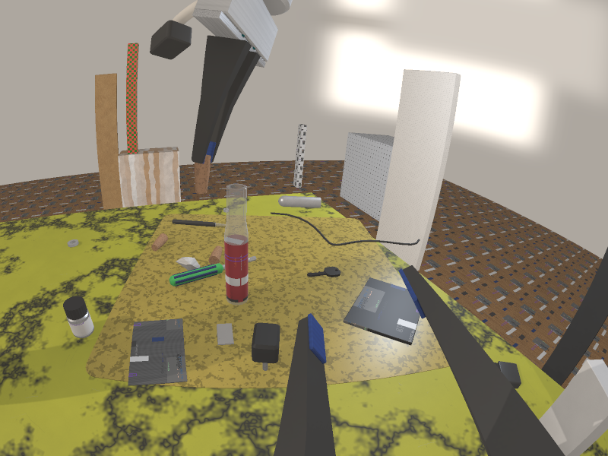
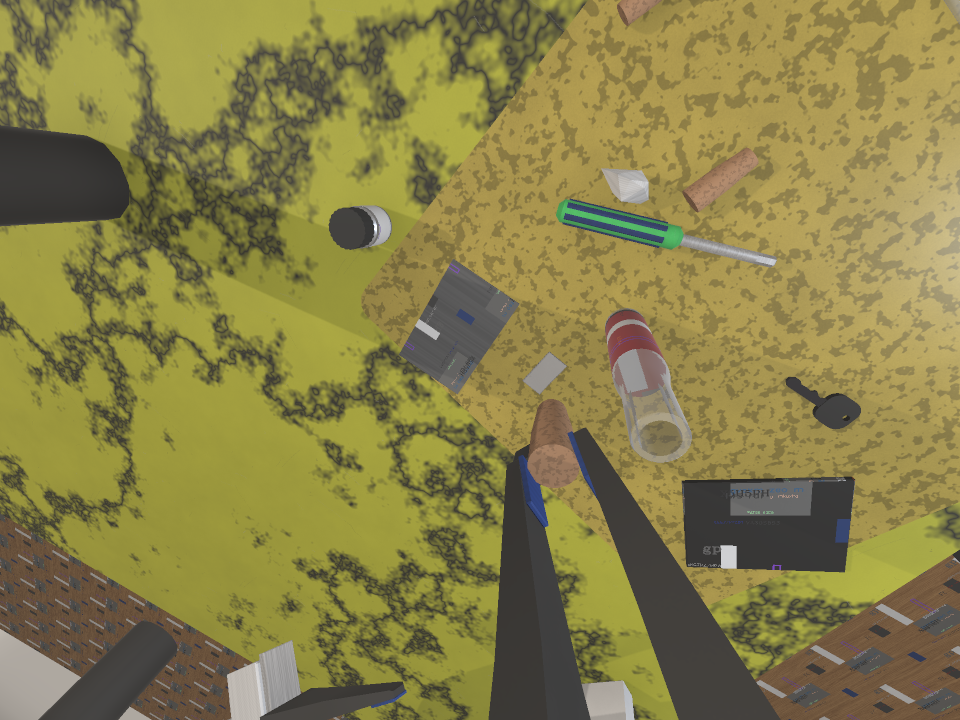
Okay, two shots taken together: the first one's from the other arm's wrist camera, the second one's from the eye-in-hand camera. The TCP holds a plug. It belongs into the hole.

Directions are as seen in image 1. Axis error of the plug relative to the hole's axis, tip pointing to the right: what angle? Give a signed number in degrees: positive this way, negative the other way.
-3
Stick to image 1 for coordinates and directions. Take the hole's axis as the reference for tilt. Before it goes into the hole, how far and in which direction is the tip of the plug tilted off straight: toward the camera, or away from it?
4° toward the camera
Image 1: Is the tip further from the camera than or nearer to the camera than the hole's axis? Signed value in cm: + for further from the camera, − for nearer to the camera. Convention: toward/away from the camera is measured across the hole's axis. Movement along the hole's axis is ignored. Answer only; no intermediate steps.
-1.80
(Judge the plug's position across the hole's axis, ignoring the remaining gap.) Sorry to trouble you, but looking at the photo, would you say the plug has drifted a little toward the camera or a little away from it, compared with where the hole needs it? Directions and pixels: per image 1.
toward
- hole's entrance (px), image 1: (236, 186)
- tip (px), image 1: (201, 192)
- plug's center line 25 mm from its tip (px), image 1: (202, 165)
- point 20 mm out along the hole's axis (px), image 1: (237, 166)
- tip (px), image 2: (551, 412)
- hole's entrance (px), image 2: (660, 438)
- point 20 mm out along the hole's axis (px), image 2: (671, 474)
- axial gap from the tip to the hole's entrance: 0.06 cm
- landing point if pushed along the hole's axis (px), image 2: (551, 411)
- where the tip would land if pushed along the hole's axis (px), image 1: (201, 192)
